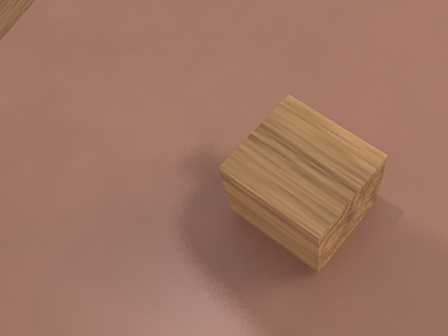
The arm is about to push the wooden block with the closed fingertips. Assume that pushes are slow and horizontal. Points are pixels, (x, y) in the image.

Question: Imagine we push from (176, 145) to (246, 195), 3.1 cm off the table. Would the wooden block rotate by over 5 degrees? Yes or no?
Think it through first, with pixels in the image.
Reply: In the image, it goes mostly right.
The center of mass is at (304, 184). Projected to the push's height, it's at (303, 172).
The push's line passes below the center of mass.
Pushing right, below the center of mass, turns it counterclockwise.
Answer: Yes
